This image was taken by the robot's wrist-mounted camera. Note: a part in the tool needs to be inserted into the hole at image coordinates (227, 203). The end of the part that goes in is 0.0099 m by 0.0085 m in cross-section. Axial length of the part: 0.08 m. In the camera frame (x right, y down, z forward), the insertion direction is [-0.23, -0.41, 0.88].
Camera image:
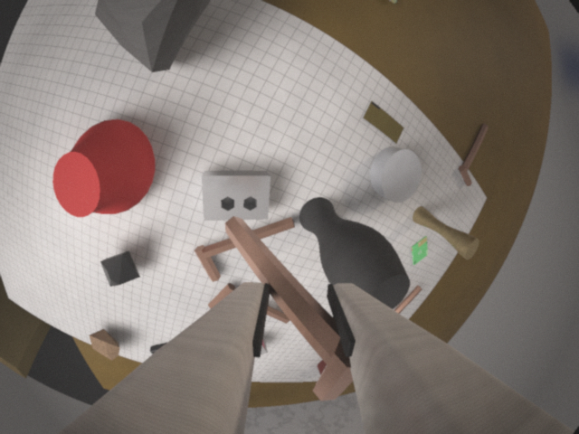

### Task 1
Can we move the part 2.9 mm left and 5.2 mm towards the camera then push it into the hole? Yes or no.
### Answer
No. That move goes the wrong way. Swing the part's rear end 20 deg left and 5 deg towards the camera, pivoting on its tip. Turn it 3 deg clockwise, as seen from its rear end. Move the part 2.9 mm left and 5.2 mm away from the camera. Then guide it straight in.

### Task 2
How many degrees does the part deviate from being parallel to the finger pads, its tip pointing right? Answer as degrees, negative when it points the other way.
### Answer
-33

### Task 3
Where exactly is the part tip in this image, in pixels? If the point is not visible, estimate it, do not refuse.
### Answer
(233, 224)

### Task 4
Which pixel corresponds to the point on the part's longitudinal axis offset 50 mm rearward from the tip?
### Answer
(294, 299)

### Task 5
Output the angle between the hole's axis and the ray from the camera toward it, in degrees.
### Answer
20 deg

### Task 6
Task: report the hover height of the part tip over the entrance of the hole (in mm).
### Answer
42.6 mm

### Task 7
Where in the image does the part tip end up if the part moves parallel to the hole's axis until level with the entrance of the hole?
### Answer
(232, 196)
